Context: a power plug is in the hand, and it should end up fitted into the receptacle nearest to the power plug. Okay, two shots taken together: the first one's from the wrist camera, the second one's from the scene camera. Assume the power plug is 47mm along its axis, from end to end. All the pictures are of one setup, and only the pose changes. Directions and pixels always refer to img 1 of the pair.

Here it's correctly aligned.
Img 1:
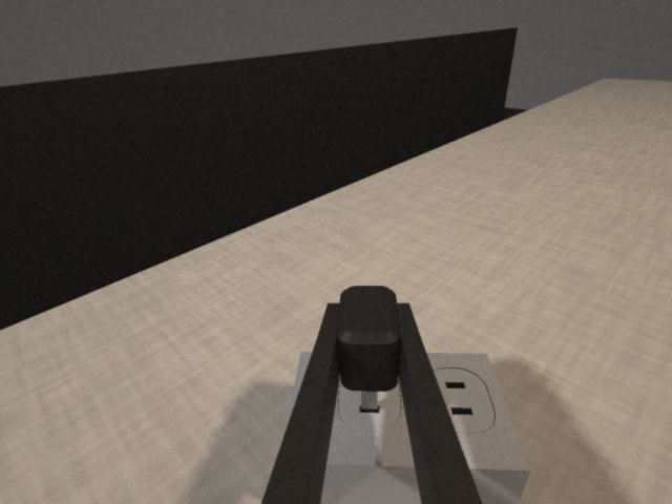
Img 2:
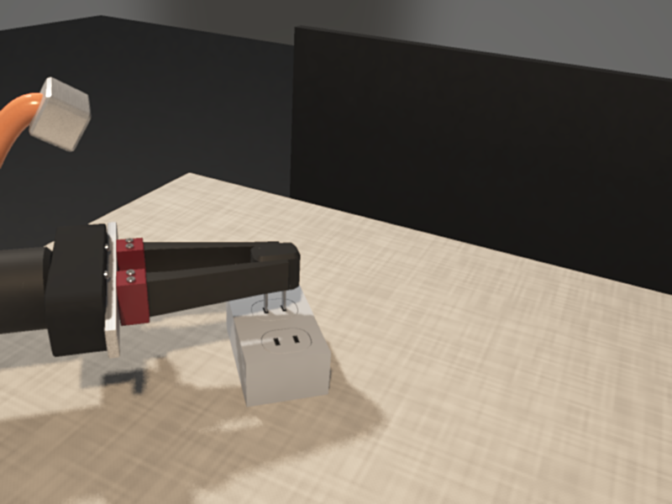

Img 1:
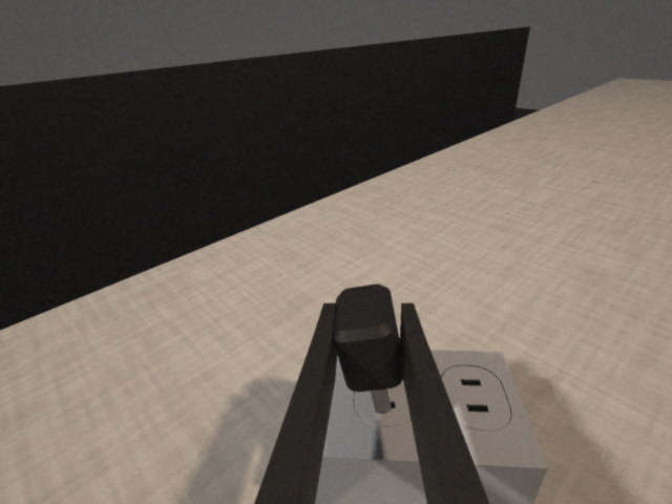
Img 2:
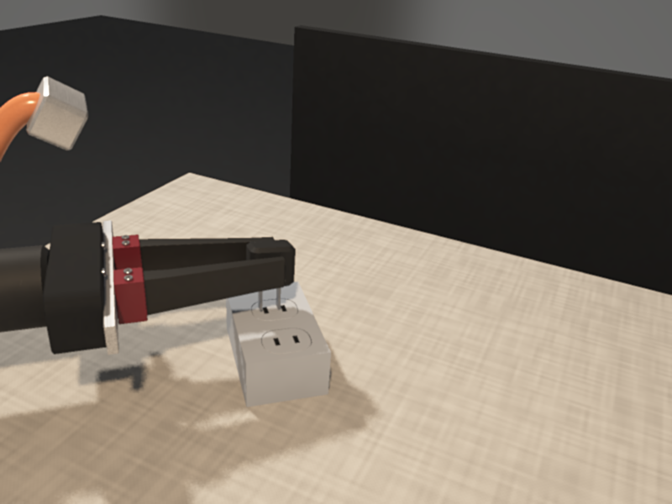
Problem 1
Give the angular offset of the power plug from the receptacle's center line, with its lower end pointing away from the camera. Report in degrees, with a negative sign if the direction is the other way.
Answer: -3
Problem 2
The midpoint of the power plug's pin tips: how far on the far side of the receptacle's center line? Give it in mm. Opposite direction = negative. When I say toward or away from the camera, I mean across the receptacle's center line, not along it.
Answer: -3.8
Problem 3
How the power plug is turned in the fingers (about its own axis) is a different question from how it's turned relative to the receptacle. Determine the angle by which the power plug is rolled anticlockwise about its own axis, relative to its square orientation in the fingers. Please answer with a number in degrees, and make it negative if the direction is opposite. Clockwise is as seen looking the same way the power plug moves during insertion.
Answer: 0
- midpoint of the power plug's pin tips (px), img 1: [382, 397]
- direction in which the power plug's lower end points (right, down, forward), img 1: [0.22, 0.87, 0.44]

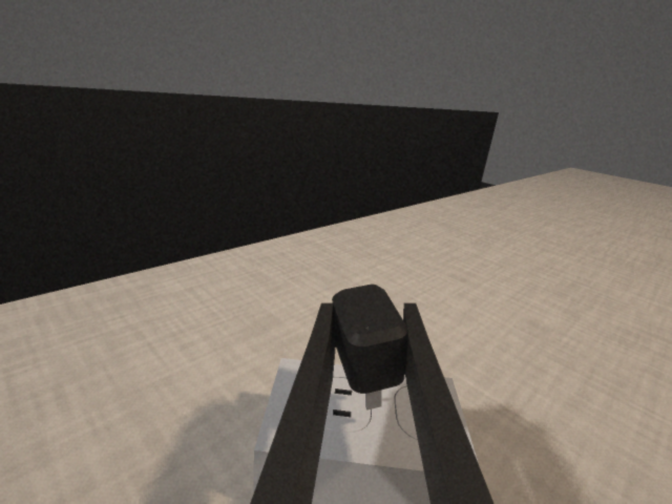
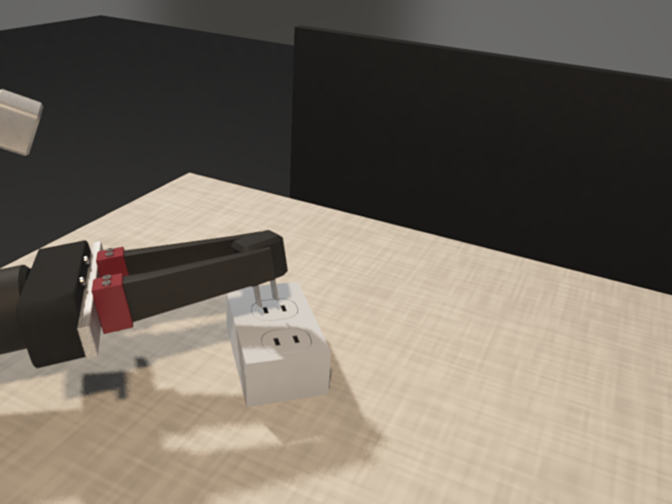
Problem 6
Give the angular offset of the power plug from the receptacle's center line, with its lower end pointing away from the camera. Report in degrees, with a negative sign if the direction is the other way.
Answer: +8
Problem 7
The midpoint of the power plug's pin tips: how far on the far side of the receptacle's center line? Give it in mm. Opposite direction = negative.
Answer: -6.1
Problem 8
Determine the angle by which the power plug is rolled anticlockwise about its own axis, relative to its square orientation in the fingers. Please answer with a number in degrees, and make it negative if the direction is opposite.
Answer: +18
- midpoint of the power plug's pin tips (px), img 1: [368, 394]
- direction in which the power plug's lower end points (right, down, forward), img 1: [0.05, 0.86, 0.51]

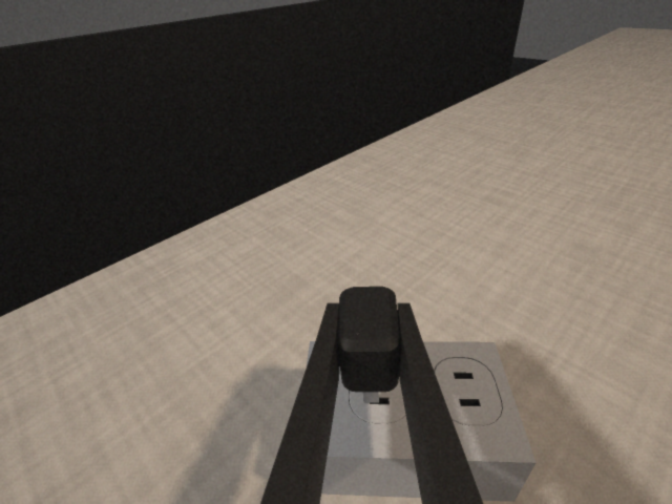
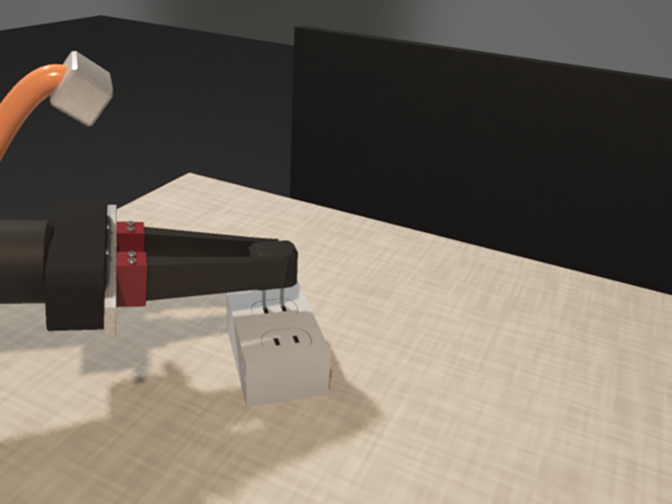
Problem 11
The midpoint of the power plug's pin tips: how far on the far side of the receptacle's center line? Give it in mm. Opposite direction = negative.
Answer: -0.7
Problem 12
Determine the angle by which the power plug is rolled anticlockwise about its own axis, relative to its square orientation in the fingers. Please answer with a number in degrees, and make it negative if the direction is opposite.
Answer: 0
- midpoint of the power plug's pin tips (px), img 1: [371, 388]
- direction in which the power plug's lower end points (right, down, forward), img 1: [0.08, 0.79, 0.60]

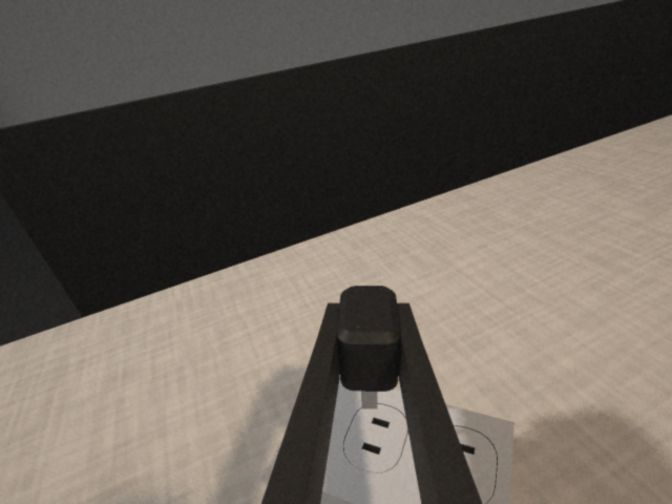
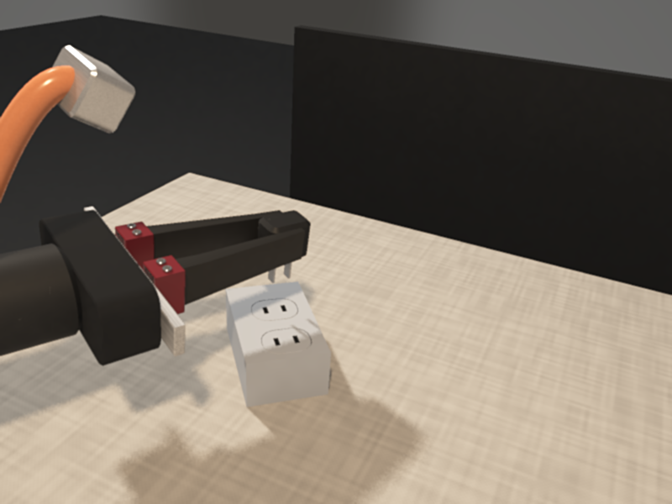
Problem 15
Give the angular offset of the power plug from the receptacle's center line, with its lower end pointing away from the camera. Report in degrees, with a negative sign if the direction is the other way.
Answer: -1
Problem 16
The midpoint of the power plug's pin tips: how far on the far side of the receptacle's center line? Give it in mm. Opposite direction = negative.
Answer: +3.6
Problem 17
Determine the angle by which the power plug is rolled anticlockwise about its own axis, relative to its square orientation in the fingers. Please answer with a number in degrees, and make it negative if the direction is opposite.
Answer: 0
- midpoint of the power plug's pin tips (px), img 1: [369, 394]
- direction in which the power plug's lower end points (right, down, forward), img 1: [0.05, 0.86, 0.51]
